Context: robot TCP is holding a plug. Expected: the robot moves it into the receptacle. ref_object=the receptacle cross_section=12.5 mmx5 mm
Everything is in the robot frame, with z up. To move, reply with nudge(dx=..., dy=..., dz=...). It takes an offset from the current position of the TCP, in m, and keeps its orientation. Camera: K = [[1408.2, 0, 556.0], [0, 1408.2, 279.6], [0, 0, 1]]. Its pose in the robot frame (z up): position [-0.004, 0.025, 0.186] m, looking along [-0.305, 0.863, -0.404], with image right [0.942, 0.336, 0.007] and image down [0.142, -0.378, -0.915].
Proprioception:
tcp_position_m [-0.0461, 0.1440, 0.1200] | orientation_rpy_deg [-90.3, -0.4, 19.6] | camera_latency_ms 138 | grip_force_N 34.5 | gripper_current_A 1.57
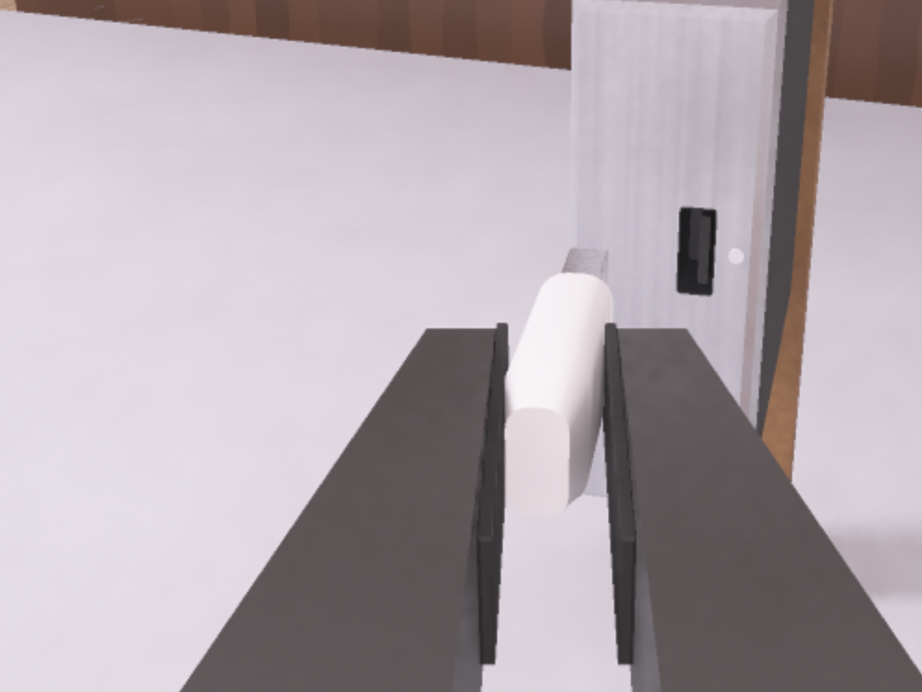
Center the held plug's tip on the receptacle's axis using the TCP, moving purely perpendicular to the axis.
nudge(dx=0.0089, dy=0.0010, dz=-0.0043)

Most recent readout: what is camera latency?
138 ms
